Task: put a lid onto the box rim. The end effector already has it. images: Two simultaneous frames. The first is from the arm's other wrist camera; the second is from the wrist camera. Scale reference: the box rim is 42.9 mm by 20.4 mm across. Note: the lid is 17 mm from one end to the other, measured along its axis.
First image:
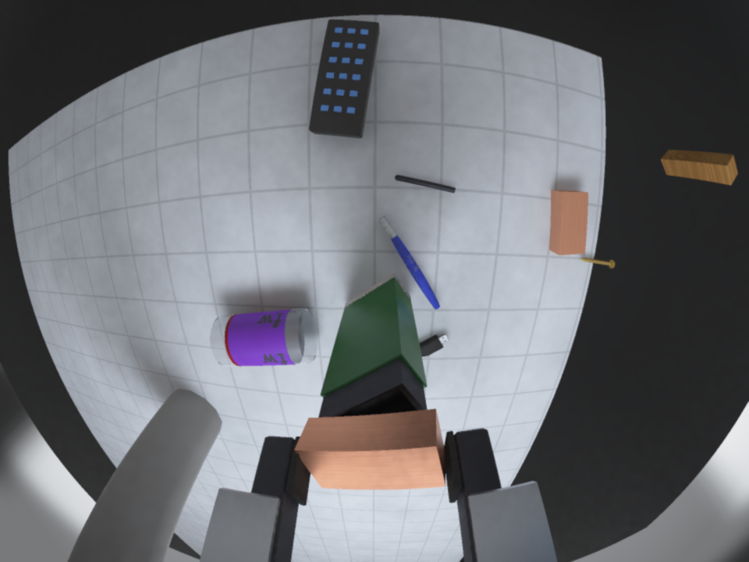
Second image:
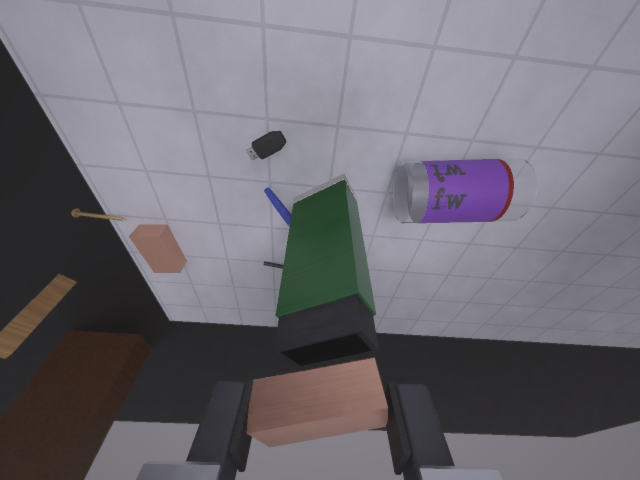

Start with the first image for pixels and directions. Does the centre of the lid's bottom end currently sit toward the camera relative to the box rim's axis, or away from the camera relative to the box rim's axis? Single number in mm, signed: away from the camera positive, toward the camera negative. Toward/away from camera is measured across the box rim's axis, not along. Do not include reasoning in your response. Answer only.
-2.2
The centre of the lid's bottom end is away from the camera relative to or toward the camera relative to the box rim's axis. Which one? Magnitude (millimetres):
toward, 2.2 mm
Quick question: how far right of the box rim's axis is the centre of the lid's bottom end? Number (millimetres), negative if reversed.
2.9
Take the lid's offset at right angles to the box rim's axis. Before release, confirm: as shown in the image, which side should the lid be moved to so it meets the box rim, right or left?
Left
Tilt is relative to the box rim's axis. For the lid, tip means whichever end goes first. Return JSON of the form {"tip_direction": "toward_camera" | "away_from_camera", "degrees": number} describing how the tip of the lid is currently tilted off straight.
{"tip_direction": "toward_camera", "degrees": 2}
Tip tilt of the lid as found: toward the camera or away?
As found, the tip is tilted 2° toward the camera.
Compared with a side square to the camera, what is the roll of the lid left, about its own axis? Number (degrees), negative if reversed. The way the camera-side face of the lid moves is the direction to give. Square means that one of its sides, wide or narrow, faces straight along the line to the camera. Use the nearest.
21
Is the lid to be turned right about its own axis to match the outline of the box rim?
no
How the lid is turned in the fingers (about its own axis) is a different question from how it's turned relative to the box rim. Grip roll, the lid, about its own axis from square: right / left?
left
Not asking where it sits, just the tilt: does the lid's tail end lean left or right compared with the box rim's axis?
left
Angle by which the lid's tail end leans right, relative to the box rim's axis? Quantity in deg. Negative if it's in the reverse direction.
-7
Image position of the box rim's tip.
[371, 419]
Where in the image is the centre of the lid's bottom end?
[377, 436]
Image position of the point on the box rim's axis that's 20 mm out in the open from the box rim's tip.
[369, 456]
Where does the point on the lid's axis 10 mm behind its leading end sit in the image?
[373, 457]
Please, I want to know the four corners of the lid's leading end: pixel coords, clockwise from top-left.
[308, 417], [436, 407], [445, 451], [331, 456]
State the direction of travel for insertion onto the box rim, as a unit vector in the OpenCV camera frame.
[0.03, -0.34, 0.94]
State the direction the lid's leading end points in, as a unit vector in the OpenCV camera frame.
[0.15, -0.37, 0.92]
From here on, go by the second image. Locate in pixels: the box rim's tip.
[325, 351]
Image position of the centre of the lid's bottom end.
[318, 380]
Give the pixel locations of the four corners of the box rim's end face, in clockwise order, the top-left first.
[273, 352], [361, 330], [378, 350], [297, 367]
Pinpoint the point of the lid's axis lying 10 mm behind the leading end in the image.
[320, 408]
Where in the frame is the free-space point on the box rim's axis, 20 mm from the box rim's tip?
[326, 402]
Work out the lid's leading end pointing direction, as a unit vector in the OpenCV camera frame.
[-0.11, -0.65, 0.75]
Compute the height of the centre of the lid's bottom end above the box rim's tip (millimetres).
11.5 mm
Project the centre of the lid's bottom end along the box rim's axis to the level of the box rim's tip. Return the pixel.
[318, 353]
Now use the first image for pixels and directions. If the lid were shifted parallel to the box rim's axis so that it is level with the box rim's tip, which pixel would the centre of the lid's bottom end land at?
[378, 416]
